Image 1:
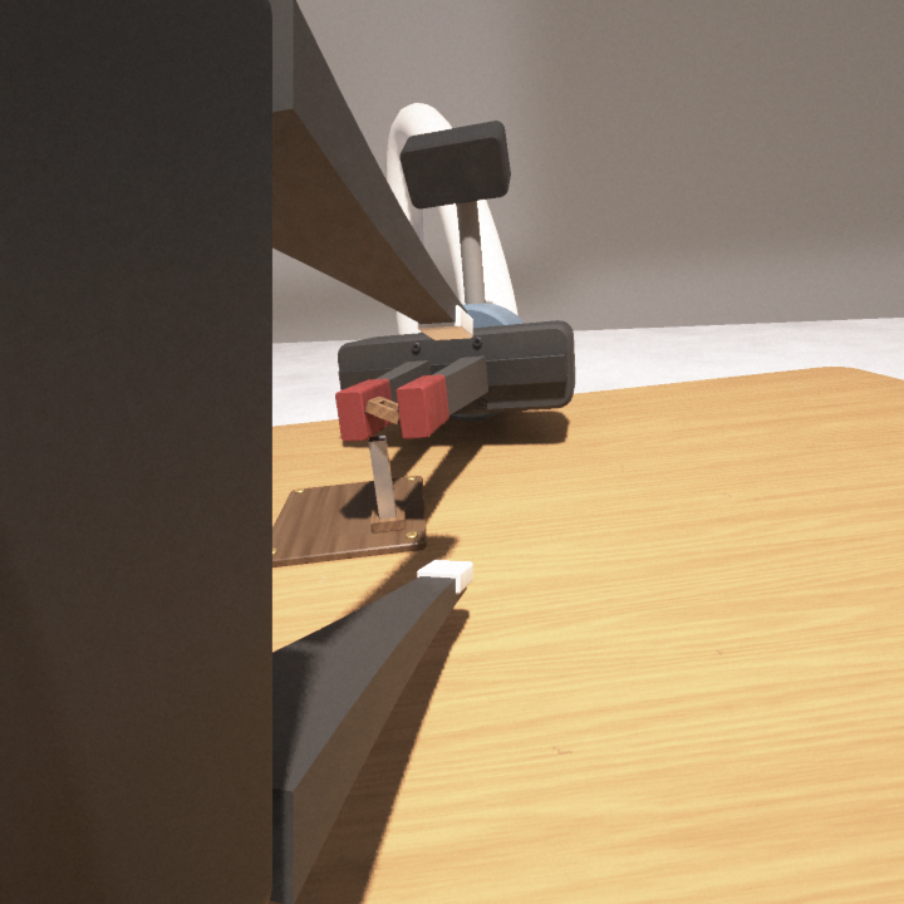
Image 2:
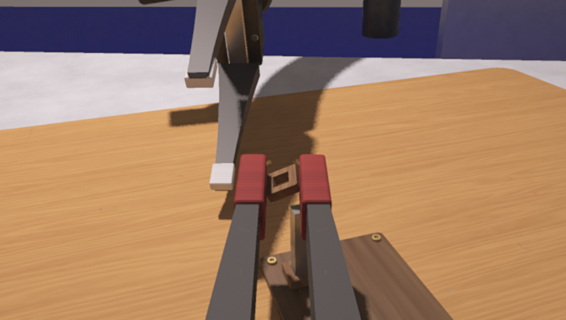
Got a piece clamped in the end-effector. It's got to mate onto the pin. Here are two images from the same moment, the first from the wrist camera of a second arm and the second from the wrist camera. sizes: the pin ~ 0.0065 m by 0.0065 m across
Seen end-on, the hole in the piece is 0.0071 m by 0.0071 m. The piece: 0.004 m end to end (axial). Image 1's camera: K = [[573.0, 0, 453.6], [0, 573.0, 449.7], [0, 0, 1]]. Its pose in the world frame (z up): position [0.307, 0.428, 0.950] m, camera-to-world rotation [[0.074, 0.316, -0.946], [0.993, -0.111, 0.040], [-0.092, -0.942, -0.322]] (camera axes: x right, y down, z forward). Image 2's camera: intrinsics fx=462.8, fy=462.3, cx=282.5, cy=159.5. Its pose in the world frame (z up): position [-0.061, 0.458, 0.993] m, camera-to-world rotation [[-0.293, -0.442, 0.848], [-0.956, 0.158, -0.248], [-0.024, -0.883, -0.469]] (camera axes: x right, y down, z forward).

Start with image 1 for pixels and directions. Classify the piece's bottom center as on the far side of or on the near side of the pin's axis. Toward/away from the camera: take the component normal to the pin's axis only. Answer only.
Near side

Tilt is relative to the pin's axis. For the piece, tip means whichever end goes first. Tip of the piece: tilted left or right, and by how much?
Left by 25°

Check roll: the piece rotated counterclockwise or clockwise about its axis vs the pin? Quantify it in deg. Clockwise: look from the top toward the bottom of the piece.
Clockwise, 17°

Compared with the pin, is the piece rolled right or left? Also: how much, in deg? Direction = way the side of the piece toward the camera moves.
Left, 17°
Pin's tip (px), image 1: (377, 438)
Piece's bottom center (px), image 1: (386, 415)
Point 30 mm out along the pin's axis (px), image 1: (366, 362)
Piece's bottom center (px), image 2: (285, 187)
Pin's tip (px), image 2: (299, 208)
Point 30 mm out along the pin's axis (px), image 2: (298, 143)
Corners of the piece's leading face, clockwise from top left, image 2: (270, 182), (299, 171), (301, 191), (270, 203)
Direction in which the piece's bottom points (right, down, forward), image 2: [0.43, 0.73, 0.53]
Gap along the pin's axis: 9.7 mm
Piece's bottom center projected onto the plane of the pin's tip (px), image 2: (285, 206)
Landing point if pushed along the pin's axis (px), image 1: (389, 439)
